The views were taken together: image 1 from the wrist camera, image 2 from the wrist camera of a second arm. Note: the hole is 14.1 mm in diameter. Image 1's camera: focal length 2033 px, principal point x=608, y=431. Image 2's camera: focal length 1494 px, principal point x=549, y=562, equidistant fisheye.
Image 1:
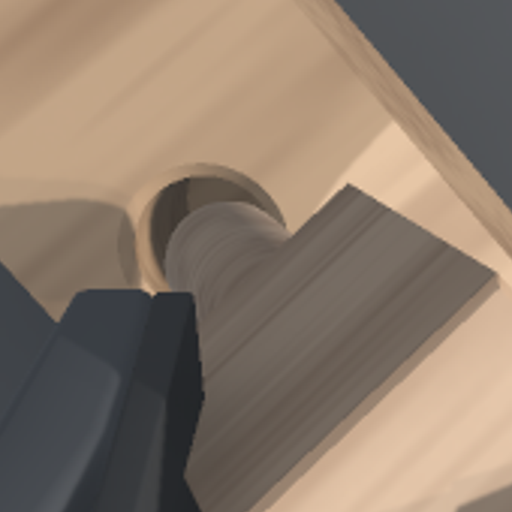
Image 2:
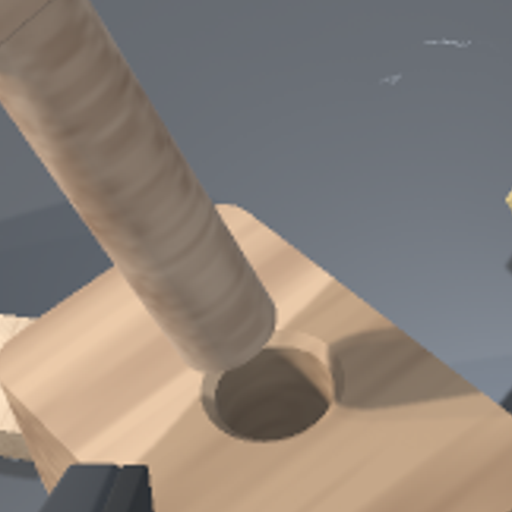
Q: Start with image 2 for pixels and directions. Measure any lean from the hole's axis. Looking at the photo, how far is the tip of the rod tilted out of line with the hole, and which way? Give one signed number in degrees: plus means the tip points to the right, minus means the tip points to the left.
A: 15°
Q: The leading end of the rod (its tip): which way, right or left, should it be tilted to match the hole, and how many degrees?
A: Left, 15°
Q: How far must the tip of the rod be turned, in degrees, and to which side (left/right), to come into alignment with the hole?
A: 15 degrees, left
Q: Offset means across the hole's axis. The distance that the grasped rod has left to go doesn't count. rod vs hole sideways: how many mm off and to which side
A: 3.6 mm, left
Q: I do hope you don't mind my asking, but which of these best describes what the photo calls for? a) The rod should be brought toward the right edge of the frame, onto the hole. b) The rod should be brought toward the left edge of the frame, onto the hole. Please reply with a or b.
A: a
